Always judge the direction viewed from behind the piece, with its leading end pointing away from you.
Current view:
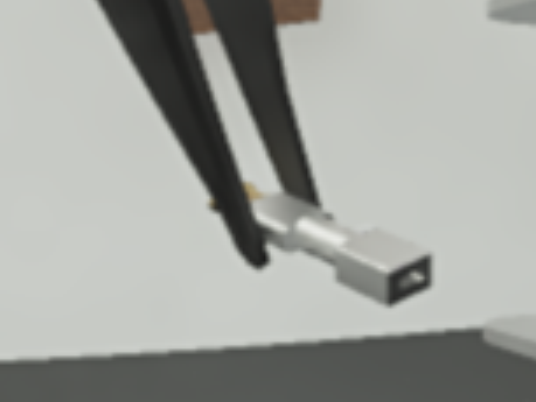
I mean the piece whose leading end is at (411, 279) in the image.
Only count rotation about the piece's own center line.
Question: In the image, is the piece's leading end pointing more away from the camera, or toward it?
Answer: toward

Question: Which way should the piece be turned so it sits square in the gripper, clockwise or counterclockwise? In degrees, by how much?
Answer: 18° clockwise
